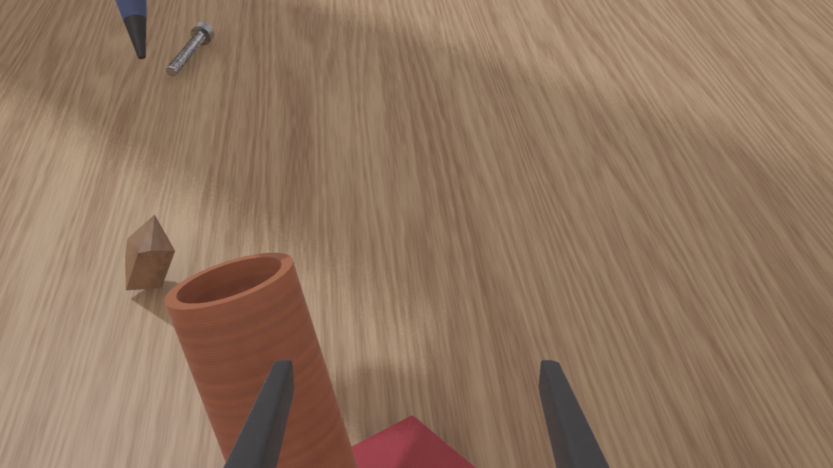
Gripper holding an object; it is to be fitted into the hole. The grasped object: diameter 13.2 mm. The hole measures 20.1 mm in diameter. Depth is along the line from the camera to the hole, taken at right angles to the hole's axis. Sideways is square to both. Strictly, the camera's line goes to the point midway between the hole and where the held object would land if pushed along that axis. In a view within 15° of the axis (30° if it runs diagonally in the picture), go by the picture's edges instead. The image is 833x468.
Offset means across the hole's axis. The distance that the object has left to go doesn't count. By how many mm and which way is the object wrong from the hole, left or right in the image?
1.7 mm left

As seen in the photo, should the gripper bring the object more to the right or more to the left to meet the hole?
It should bring it more to the right.

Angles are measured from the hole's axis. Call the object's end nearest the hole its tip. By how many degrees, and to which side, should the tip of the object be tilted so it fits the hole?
8° to the right

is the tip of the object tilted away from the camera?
no

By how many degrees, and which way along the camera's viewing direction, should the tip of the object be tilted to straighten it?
26° away from the camera

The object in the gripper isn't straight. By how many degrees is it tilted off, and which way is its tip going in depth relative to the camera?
26°, tip toward the camera

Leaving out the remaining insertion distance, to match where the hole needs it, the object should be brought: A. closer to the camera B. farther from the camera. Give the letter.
A

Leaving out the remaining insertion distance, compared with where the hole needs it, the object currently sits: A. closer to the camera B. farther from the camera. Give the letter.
B

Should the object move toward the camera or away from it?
toward
